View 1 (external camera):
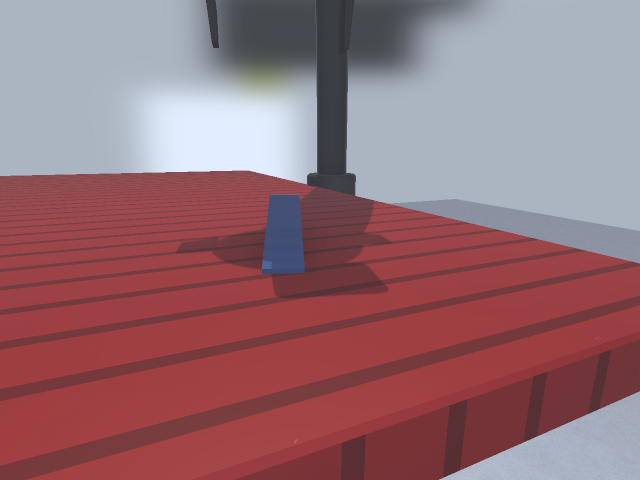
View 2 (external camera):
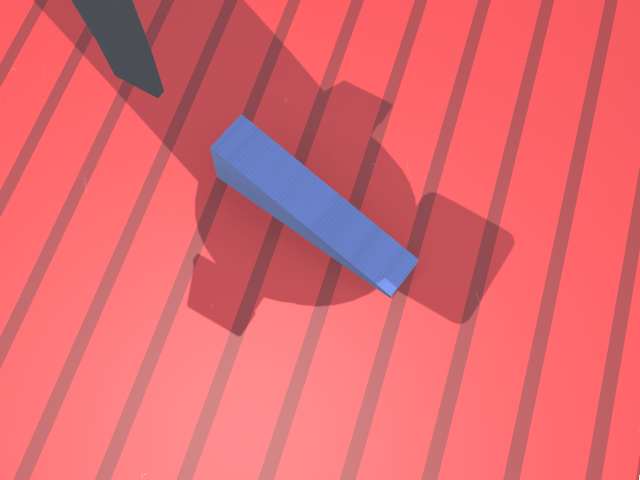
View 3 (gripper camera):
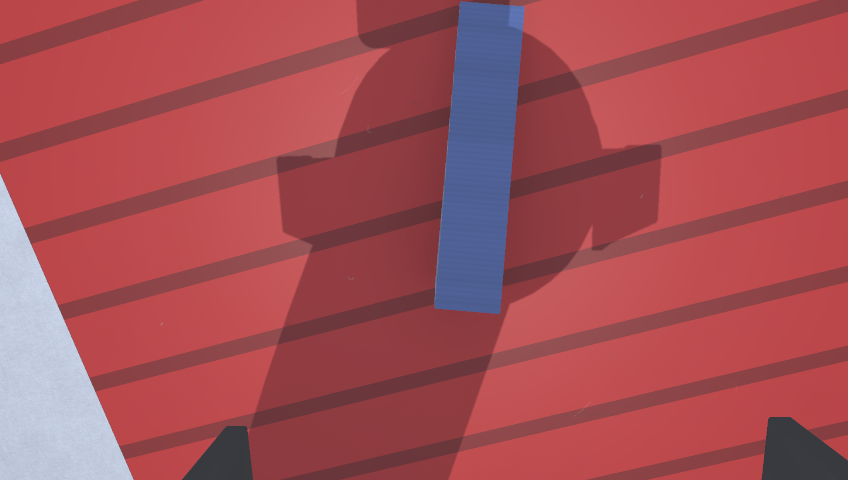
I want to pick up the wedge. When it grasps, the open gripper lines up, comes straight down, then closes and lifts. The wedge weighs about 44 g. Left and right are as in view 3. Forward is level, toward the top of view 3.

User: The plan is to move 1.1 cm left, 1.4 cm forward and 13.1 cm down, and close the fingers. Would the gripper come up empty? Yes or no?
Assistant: No

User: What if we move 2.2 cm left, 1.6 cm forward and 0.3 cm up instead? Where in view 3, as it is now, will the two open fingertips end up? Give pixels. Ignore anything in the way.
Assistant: [116, 401] and [654, 392]

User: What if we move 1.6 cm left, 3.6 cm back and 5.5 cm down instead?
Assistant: [265, 464] and [582, 460]

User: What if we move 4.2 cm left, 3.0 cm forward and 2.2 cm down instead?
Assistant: [77, 279] and [514, 268]

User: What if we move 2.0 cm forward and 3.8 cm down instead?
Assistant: [297, 304] and [683, 295]
